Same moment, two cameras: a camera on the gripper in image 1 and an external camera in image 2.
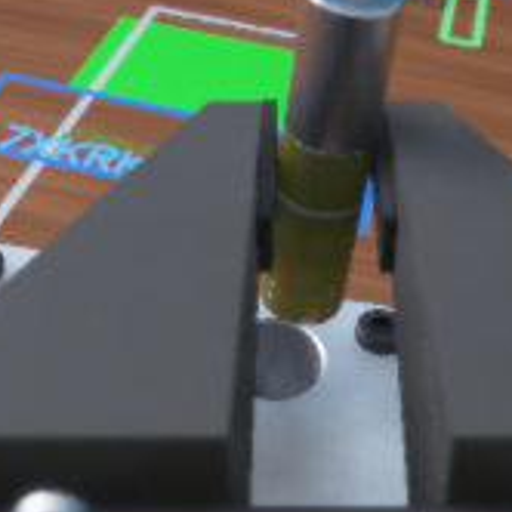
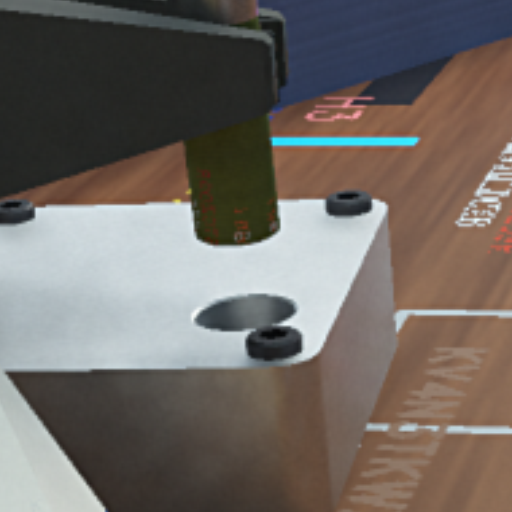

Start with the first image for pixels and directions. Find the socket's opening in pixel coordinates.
x=273, y=357
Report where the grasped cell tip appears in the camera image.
x=301, y=295
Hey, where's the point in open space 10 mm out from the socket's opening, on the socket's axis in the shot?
x=279, y=303
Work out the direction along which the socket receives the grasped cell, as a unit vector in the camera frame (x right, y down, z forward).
[-0.09, 0.84, 0.53]
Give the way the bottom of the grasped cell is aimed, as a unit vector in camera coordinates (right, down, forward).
[-0.13, 0.84, 0.53]
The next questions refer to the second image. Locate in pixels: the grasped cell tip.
x=238, y=233
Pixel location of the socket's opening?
x=244, y=312
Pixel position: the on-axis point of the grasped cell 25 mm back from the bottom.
x=214, y=30
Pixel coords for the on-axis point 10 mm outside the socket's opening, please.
x=236, y=236
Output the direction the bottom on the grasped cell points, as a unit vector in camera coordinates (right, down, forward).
[0.07, 0.89, 0.45]
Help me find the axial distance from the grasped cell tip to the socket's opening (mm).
11.1 mm
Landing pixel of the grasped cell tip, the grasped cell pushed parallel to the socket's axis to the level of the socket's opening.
x=247, y=318
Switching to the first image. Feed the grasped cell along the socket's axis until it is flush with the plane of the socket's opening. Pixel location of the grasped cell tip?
x=293, y=355
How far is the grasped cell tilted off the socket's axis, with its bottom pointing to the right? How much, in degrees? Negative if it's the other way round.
-2.1
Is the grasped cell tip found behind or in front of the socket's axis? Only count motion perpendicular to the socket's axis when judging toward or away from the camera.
behind
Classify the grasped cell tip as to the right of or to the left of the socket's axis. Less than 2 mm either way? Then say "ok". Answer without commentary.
right
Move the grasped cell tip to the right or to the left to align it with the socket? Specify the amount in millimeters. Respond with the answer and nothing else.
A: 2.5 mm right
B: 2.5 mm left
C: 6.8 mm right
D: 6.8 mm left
B
